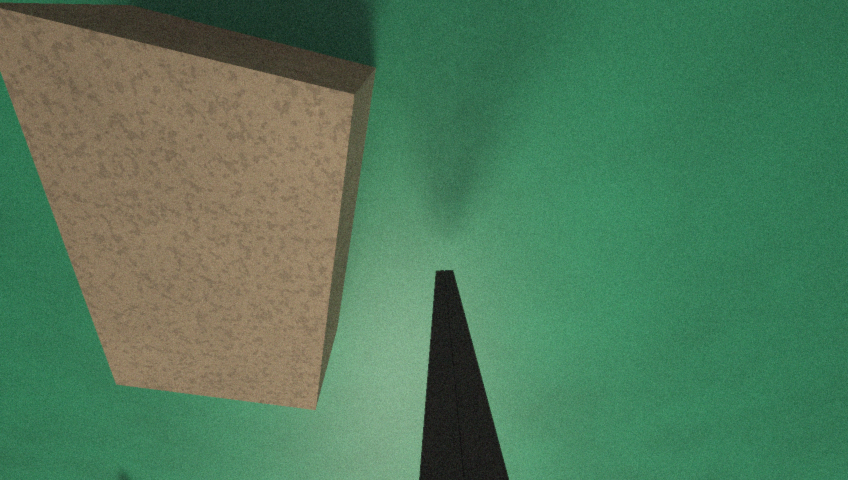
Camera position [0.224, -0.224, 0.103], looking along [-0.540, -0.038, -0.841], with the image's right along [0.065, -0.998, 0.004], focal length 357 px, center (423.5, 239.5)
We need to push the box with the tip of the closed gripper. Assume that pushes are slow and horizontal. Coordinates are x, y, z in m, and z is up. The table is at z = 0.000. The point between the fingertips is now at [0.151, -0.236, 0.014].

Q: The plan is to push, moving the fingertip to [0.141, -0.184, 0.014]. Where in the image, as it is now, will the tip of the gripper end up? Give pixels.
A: [284, 297]

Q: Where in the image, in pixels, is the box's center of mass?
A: [236, 237]

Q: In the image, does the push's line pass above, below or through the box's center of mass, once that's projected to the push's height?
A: Below it

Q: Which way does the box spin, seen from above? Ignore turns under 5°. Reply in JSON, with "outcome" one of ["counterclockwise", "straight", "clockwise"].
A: {"outcome": "clockwise"}
